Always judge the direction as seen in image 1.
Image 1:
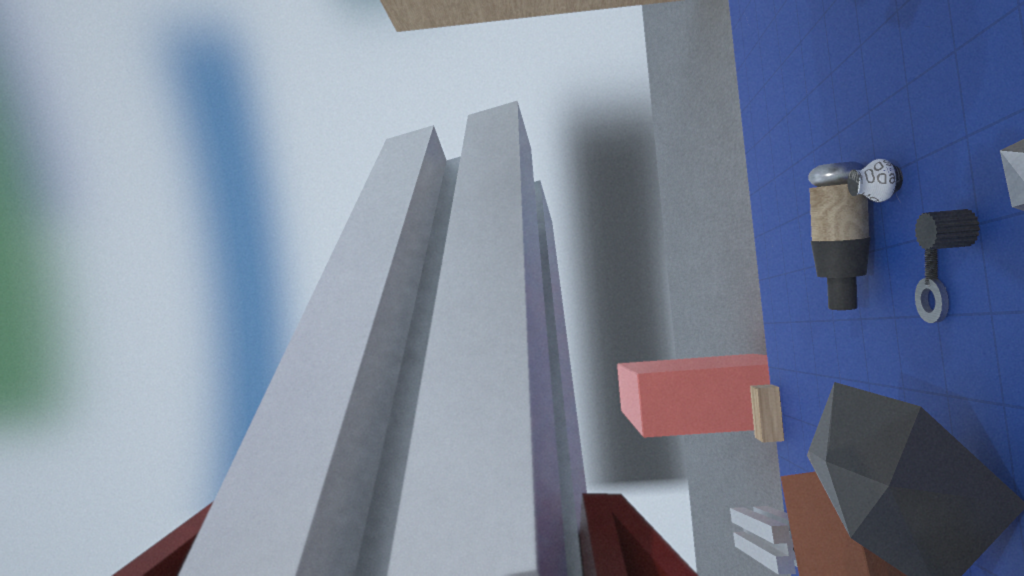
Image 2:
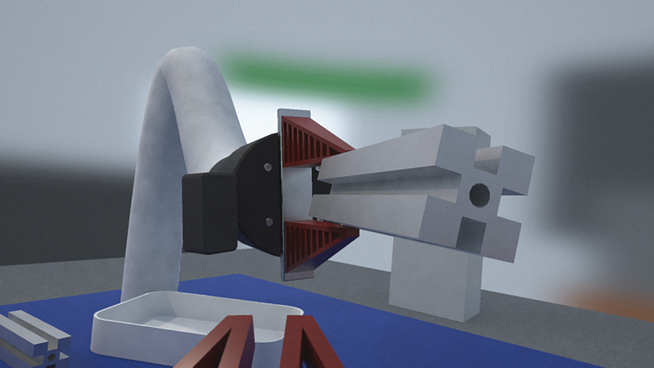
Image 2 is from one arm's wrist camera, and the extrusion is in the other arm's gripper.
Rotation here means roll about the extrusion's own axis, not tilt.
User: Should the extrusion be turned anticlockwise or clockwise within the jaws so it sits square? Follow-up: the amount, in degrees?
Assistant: 16° clockwise
